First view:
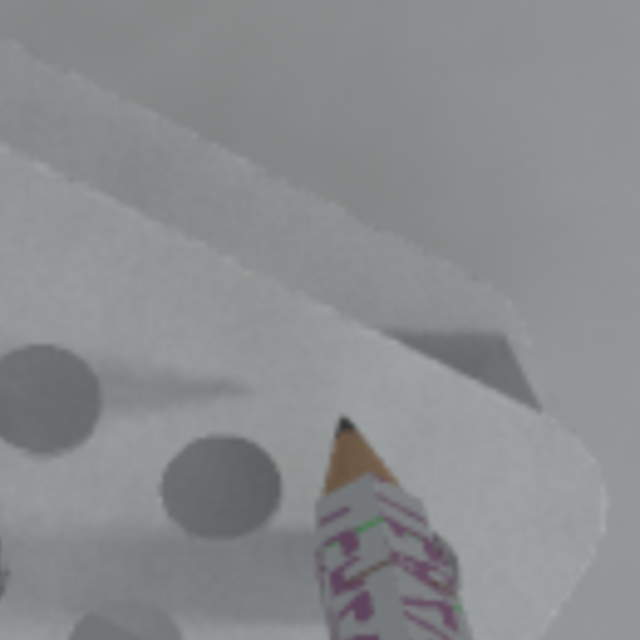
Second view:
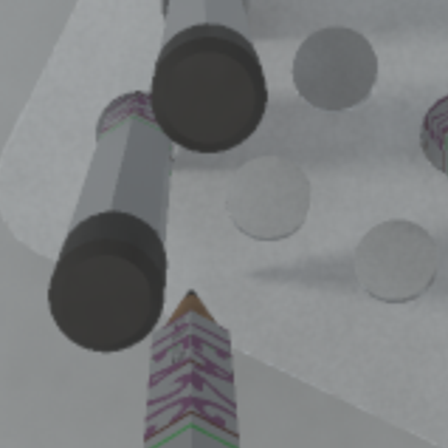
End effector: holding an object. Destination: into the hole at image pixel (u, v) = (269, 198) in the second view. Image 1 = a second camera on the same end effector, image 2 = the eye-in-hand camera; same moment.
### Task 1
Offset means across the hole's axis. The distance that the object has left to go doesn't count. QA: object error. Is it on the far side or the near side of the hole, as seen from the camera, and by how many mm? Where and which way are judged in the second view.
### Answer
Far side, 8 mm
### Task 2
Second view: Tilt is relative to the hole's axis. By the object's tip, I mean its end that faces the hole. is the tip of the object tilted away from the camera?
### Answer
yes
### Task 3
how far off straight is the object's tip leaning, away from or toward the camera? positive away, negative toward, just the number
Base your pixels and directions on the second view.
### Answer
+2°
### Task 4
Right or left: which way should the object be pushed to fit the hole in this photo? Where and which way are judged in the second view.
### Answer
It should be pushed to the right.
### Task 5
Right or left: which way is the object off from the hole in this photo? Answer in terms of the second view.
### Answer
It's off to the left.
